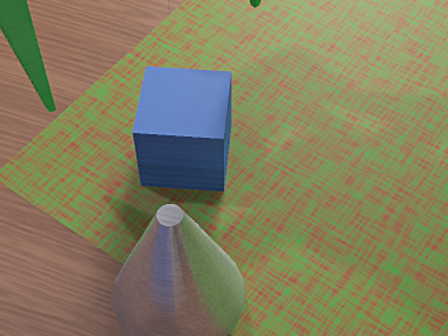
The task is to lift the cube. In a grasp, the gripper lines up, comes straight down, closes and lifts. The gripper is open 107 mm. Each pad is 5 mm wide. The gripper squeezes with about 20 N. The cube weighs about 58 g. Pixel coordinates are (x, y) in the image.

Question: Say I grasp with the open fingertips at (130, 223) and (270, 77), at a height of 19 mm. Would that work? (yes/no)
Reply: no
